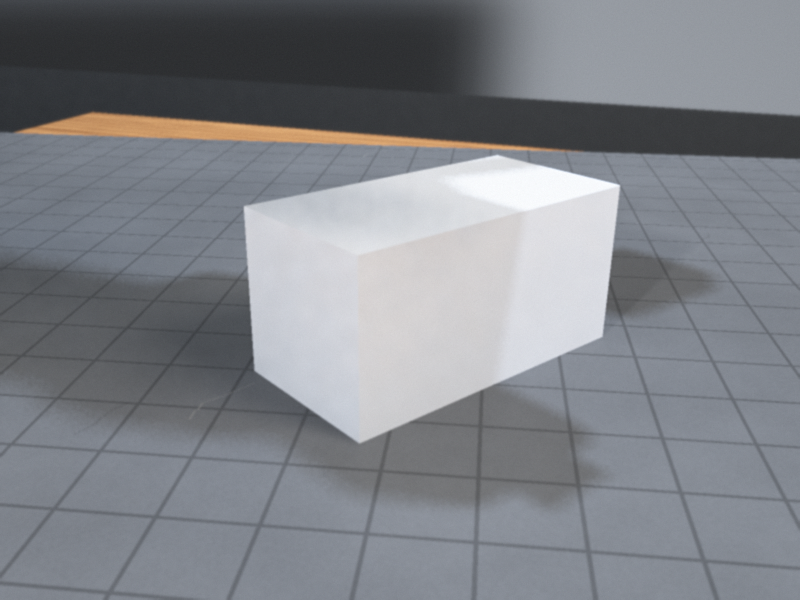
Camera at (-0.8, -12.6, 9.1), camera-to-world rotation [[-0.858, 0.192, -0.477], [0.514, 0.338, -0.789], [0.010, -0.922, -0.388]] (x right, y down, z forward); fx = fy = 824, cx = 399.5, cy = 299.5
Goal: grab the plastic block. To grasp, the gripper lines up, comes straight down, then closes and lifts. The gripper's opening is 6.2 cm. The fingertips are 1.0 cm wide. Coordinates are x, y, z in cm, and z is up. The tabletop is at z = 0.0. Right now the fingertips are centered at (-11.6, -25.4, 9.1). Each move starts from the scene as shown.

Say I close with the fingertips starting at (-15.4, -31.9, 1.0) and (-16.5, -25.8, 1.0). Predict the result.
The fingers miss it, and close on air.

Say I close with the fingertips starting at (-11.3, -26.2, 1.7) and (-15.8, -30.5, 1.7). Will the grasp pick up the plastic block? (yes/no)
no

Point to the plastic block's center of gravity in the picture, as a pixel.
(439, 277)

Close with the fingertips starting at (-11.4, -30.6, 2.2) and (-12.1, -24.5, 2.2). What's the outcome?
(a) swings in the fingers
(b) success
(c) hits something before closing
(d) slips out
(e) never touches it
b
